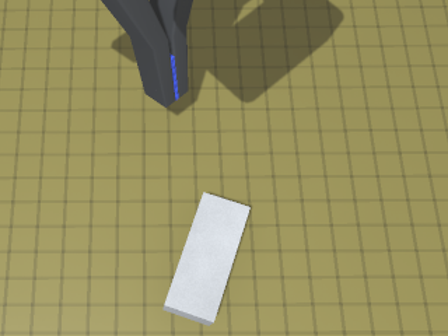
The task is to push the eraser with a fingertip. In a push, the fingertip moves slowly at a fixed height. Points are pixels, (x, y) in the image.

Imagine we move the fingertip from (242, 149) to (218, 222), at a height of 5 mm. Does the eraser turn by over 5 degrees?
No
